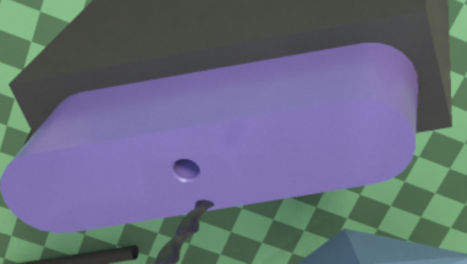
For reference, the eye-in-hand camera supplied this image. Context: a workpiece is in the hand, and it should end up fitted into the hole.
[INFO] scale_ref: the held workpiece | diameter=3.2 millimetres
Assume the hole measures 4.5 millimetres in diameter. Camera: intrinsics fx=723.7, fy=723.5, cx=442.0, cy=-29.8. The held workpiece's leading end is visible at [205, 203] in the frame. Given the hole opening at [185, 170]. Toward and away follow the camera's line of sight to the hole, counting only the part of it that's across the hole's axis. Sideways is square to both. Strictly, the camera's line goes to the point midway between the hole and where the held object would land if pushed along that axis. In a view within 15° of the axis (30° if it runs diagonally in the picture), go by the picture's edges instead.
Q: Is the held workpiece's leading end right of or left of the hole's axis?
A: Right
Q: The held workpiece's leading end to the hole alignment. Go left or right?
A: Left
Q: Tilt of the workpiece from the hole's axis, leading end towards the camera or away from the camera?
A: Away
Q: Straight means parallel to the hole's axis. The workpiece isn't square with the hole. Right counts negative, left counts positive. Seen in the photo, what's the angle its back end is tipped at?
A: 7.4°
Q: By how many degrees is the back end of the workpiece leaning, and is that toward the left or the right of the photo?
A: 7.4°, toward the left.
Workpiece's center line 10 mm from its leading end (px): [181, 238]
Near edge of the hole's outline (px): [189, 161]
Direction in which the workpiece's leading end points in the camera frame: [0.04, -0.22, 0.98]
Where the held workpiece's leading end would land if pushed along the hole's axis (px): [218, 171]
